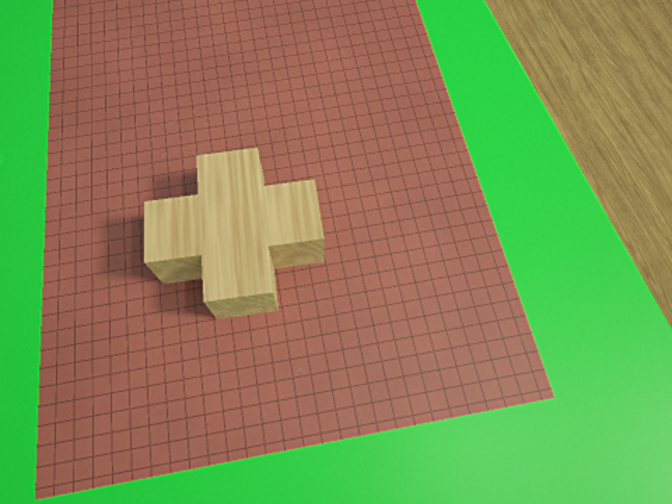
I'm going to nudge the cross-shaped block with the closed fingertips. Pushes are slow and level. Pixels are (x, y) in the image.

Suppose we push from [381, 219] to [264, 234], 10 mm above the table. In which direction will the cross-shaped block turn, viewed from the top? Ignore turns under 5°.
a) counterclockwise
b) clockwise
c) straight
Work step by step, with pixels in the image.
In the image, it goes mostly left.
The center of mass is at [237, 232]. Projected to the push's height, it's at [239, 237].
The push's line passes through the center of mass.
Pushing left, through the center of mass, slides it with almost no turn.
Answer: c
